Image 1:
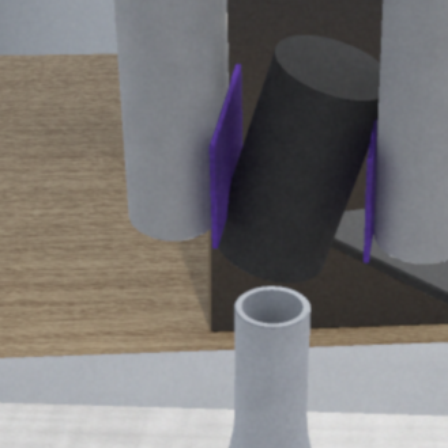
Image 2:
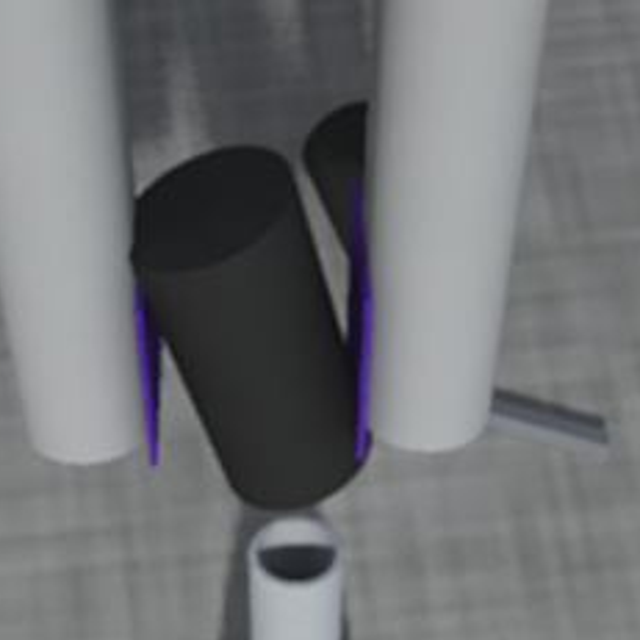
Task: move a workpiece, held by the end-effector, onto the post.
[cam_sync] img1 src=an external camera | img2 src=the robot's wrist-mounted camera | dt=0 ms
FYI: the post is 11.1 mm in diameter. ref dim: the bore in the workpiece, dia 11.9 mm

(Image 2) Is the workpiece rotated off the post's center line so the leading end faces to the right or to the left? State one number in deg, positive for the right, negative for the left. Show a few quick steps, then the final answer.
Leading end at [298, 454]
30 mm back along its center line: [207, 211]
If it were straight, that would be at [301, 196]
The difference has a component of 94.9 px to the left
At about 11.43 px/mm, that's 94.9 / 11.43 = 8.3 mm
Its back end leans asin(8.3 / 30) = 16° that way, so its leading end points to the right
Answer: 16
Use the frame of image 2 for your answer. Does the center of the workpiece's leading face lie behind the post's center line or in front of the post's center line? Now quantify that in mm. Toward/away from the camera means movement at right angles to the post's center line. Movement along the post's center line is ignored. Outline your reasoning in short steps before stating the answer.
Image 2: leading end at [298, 454], post at [296, 551]
Image 1: leading end at [268, 248], post at [272, 306]
Let g be the gap along the axis, d the offset away from image 2's camera, and s the offset to the right in image 2
s ≈ 0.1 mm
In image 2 it looks 10.1 mm out along the axis: 0.67 g + 0.74 d = 10.1
In image 1 it looks 8.1 mm out along the axis: 0.83 g - 0.54 d + 0.1 s = 8.1
Solving: g = 11.7 mm, d = 3.0 mm
Answer: behind, 3.0 mm
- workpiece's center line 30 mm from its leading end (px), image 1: [333, 69]
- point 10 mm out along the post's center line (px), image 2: [297, 487]
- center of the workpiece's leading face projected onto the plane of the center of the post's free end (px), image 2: [297, 531]
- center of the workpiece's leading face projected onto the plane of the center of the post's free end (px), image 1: [267, 317]
